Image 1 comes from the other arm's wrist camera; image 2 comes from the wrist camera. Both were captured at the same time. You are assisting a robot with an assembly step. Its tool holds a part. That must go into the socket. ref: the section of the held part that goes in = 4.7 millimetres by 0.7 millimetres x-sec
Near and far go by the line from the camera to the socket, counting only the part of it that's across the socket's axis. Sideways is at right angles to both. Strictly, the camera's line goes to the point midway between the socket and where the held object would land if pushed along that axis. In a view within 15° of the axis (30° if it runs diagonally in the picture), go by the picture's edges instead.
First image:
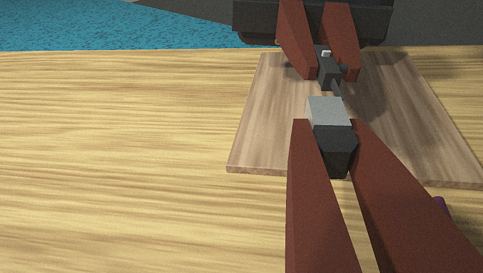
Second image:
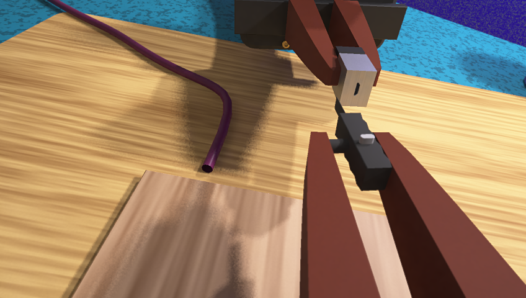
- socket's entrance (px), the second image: (357, 89)
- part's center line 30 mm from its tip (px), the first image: (322, 62)
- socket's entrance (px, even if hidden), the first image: (320, 114)
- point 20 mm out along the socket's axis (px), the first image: (312, 83)
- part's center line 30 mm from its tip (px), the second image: (364, 156)
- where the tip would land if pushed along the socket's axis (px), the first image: (346, 117)
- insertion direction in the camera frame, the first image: [-0.04, 0.66, -0.75]

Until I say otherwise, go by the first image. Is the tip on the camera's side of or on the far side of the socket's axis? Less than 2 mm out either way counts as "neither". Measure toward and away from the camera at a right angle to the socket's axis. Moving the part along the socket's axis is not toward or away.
far side

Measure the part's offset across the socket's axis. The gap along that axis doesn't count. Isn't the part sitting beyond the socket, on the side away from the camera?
Yes
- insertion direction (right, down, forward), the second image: [-0.01, -0.63, 0.77]
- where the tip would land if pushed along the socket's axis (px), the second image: (332, 90)
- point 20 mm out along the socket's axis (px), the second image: (372, 119)
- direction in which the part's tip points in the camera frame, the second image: [-0.07, -0.61, 0.79]

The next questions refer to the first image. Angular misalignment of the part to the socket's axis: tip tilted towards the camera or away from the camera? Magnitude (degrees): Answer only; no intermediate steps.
away, 3°

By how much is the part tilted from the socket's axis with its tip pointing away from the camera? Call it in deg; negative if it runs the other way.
3
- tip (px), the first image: (341, 103)

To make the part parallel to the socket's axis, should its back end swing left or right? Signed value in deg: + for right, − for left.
2

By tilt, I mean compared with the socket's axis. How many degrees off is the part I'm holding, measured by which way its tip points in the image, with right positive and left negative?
2°
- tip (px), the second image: (336, 102)

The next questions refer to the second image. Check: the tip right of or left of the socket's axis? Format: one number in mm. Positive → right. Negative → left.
-8.4
